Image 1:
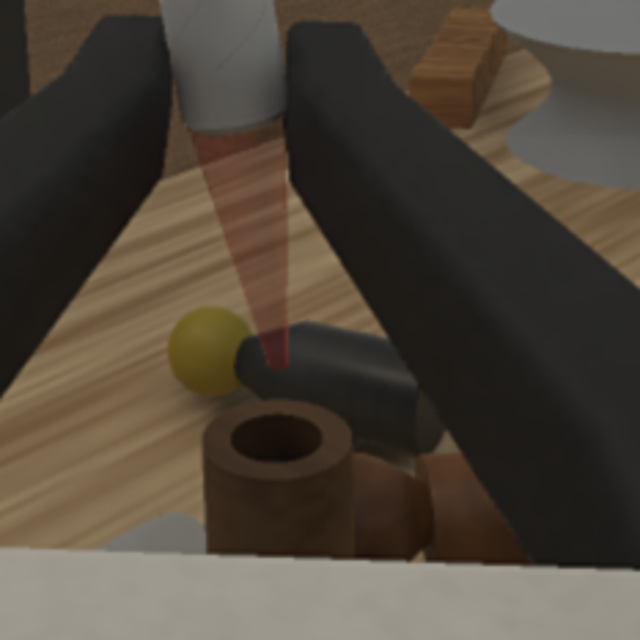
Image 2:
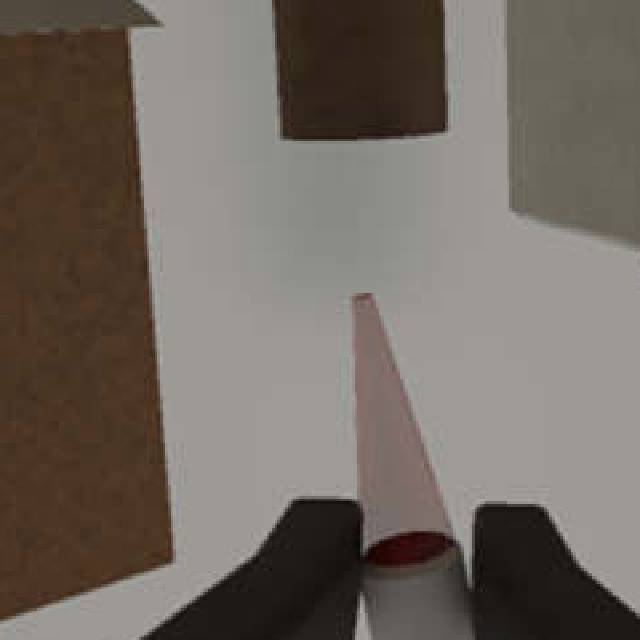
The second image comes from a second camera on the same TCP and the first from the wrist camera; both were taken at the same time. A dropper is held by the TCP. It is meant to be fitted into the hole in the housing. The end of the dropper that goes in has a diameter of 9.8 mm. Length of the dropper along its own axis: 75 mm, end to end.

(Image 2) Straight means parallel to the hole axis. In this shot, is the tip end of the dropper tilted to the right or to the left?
It's tilted to the left.
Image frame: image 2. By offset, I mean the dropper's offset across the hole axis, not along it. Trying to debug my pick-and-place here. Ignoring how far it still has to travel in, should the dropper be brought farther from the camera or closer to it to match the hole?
Farther
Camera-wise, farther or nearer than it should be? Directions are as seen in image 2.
Nearer
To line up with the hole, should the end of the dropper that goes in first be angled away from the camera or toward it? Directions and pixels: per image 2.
away
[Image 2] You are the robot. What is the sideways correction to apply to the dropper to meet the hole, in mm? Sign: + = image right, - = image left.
+1 mm
